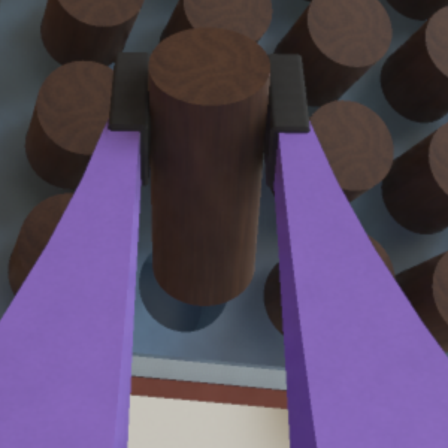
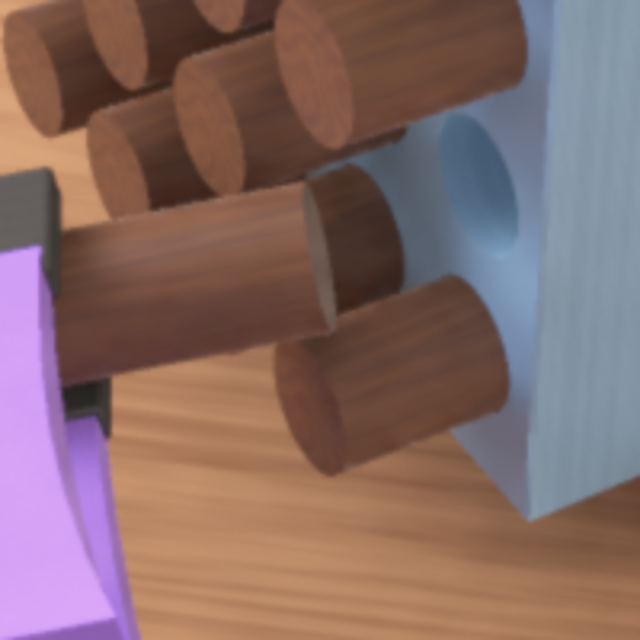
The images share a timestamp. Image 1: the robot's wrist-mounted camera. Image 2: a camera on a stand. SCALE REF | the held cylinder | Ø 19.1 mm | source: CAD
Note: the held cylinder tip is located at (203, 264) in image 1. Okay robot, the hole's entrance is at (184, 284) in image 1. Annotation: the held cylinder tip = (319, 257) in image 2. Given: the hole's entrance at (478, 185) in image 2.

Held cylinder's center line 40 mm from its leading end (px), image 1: (208, 104)
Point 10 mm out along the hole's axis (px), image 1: (195, 275)
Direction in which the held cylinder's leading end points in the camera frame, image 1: [-0.01, 0.76, 0.64]
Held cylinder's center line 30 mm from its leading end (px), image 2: (81, 304)
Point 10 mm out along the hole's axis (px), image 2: (410, 209)
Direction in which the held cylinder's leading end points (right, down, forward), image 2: [0.98, -0.19, 0.04]
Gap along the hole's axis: 23 mm
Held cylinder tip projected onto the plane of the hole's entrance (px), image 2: (480, 198)
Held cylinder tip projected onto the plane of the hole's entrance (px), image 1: (176, 286)
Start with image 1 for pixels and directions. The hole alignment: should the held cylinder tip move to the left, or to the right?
Right
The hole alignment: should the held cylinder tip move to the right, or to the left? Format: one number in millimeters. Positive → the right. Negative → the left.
+2
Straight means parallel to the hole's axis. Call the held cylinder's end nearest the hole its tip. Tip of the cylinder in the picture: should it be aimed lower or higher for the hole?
higher
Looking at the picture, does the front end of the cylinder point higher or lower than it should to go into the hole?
lower
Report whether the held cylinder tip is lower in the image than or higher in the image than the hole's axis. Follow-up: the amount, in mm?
Lower, 1 mm
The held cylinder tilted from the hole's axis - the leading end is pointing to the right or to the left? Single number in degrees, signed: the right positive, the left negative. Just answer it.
+11
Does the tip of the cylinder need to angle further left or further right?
Further left
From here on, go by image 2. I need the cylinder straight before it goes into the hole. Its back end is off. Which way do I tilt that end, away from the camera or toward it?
Toward the camera.
